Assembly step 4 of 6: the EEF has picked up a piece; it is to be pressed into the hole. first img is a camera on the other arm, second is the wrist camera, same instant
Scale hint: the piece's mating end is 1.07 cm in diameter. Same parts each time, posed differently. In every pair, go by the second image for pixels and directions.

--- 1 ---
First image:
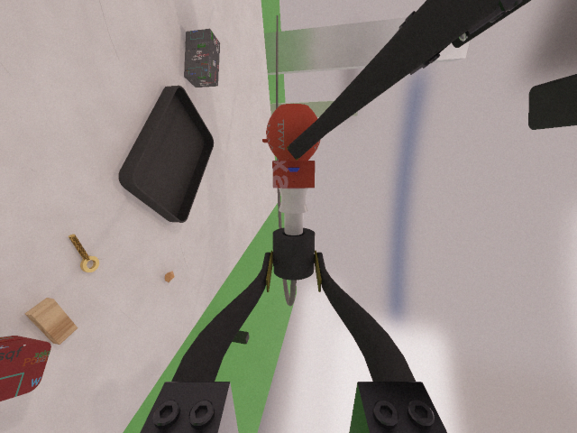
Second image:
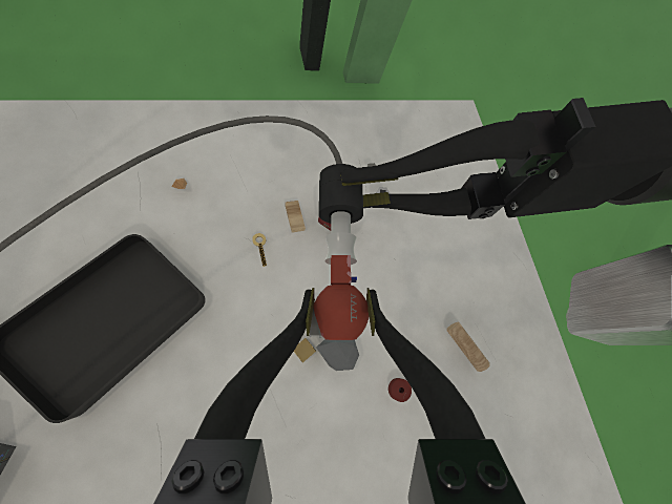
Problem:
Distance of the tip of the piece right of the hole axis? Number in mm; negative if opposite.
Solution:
0.0
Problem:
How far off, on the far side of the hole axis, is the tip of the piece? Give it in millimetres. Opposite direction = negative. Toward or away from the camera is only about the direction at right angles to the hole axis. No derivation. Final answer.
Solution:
0.0
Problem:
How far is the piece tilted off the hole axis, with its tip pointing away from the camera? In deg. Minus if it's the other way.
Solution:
0.0

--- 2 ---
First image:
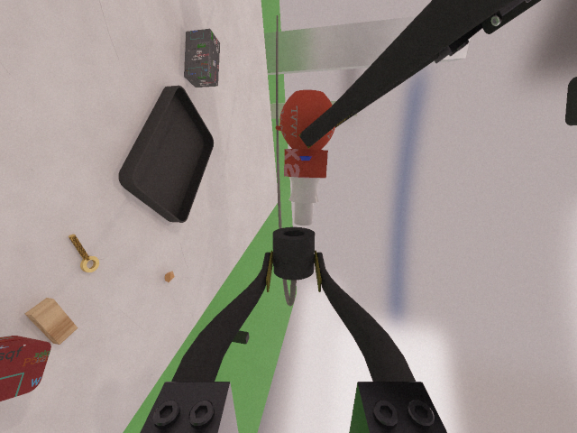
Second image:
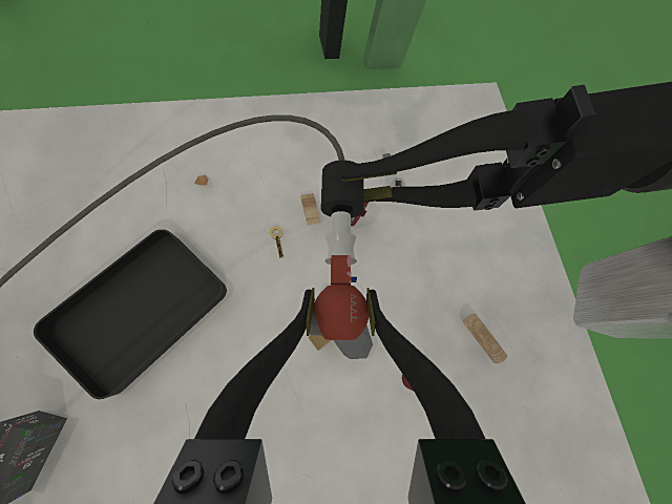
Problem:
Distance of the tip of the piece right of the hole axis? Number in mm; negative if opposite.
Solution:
-0.7
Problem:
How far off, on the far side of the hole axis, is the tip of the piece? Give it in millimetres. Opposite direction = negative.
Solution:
-5.3
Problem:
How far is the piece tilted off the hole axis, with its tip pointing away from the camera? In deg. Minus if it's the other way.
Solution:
1.9
